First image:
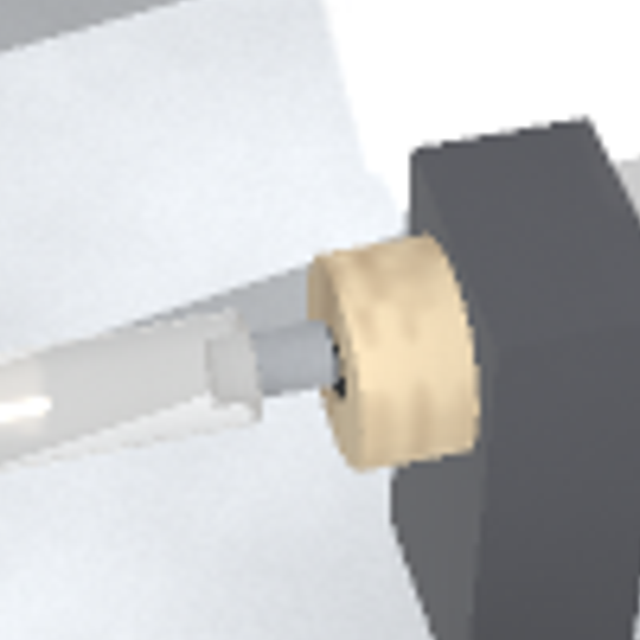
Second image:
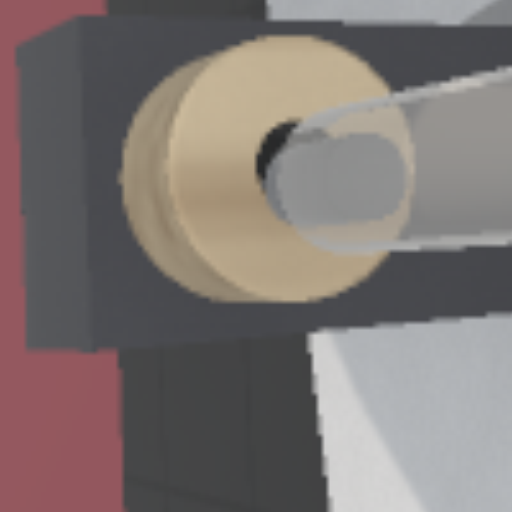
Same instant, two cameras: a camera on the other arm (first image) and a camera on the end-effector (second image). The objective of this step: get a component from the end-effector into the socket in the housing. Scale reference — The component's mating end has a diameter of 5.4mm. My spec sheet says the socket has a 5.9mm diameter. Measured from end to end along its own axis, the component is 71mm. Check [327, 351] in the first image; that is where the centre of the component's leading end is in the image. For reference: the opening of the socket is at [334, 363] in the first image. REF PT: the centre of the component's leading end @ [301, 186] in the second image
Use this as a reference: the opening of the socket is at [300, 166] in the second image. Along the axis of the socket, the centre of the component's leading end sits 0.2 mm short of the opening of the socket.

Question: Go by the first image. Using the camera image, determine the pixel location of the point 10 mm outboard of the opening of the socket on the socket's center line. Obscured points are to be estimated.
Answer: [212, 387]
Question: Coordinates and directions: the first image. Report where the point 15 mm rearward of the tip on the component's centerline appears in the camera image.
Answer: [143, 385]
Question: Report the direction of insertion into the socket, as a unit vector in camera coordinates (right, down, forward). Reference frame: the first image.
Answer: [0.96, -0.16, 0.23]
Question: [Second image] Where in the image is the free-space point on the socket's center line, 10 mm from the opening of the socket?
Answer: [368, 153]
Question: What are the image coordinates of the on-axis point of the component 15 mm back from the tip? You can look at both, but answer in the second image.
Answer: [410, 170]
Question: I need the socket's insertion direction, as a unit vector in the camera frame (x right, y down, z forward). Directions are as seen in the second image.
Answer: [-0.57, 0.11, 0.81]
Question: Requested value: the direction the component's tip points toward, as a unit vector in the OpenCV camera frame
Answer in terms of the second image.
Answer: [-0.57, 0.10, 0.81]
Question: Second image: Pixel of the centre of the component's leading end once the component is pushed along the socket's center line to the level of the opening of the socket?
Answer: [300, 186]
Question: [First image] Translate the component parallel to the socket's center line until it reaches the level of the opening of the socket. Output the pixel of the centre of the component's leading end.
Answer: [330, 351]
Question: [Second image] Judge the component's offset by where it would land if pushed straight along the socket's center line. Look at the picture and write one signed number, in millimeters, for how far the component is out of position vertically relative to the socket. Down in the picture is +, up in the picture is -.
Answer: +1.3 mm
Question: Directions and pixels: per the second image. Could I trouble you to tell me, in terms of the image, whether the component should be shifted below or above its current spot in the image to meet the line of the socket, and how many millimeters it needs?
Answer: Above, 1.3 mm
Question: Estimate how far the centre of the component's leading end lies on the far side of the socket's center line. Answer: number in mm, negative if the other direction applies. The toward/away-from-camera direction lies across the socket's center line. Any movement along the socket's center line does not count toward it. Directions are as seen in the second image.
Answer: -0.2
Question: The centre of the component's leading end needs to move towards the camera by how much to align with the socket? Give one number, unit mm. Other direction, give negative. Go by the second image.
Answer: -0.2
